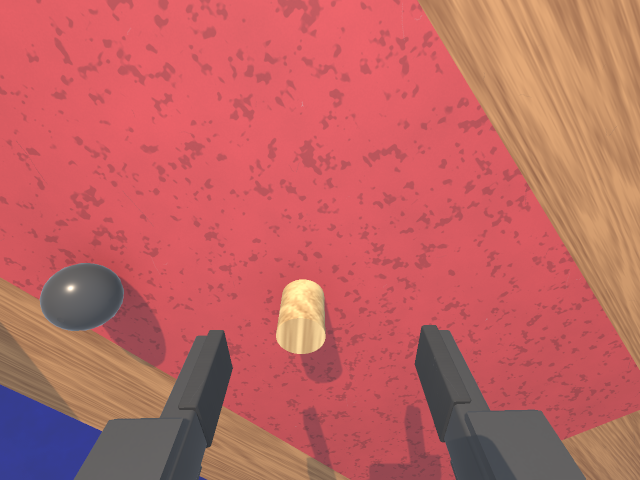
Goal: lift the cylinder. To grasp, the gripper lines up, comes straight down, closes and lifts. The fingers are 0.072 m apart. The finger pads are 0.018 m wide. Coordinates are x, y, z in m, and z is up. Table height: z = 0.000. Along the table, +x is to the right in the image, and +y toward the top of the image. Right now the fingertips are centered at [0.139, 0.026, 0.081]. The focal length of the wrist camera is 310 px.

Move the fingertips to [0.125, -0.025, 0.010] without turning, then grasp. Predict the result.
It's held firmly, and lifts cleanly.

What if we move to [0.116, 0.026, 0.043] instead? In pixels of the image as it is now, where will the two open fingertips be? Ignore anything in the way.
[201, 289] and [349, 286]

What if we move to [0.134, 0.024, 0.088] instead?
[211, 368] and [408, 364]

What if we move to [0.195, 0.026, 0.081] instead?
[375, 348] and [563, 344]

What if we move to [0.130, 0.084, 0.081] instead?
[171, 208] and [418, 202]

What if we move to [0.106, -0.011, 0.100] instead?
[144, 458] and [331, 454]

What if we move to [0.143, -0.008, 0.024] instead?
[268, 314] and [389, 311]

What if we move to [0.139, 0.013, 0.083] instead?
[232, 377] and [414, 373]
